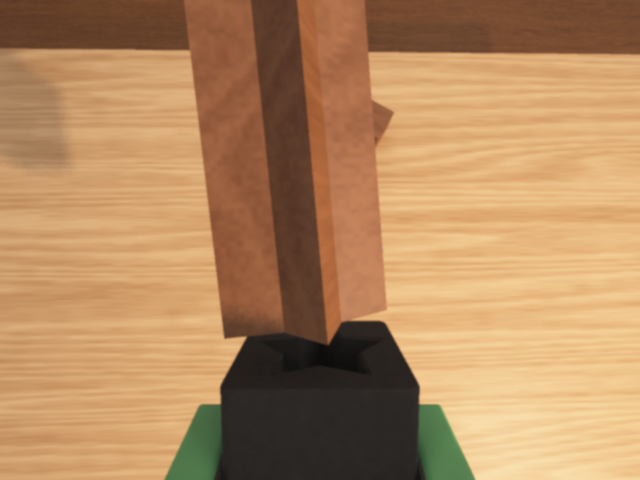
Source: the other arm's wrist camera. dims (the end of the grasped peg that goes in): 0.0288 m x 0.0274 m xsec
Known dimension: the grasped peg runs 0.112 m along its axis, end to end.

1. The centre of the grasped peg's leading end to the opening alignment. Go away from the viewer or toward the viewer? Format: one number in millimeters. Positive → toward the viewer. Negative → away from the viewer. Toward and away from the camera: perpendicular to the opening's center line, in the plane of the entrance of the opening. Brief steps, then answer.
Tip at (304, 316), opening at (320, 346)
Gap along the axis ≈ 10.8 mm
Pushed straight in, it lands at (304, 372)
Its miss has a component of 25.3 px toward the viewer
Scale that way ≈ 2.12 px/mm
Offset = 25.3 / 2.12 = 11.9 mm
Answer: -11.9
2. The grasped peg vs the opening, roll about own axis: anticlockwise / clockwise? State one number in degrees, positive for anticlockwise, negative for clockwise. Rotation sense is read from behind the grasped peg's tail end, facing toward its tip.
-20
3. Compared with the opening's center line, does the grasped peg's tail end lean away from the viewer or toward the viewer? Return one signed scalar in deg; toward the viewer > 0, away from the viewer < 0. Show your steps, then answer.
Tip at (304, 316)
50 mm back along its center line: (277, 31)
If it were straight, that would be at (303, 29)
The difference has a component of 1.1 px away from the viewer
At about 2.82 px/mm, that's 1.1 / 2.82 = 0.4 mm
Its tail end leans asin(0.4 / 50) = 0° that way
Answer: 0
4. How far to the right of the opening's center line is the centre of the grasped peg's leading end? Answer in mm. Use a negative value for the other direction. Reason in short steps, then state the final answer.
Tip at (304, 316), opening at (320, 346)
Gap along the axis ≈ 10.8 mm
Pushed straight in, it lands at (304, 372)
Its miss has a component of 15.3 px to the left
Scale that way ≈ 4.91 px/mm
Offset = 15.3 / 4.91 = 3.1 mm
Answer: -3.1
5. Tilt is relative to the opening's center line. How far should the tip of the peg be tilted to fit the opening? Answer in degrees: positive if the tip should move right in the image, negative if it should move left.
-5°
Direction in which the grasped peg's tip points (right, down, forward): [0.09, 0.99, 0.10]
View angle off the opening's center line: 68°
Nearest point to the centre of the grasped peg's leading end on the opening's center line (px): (320, 298)
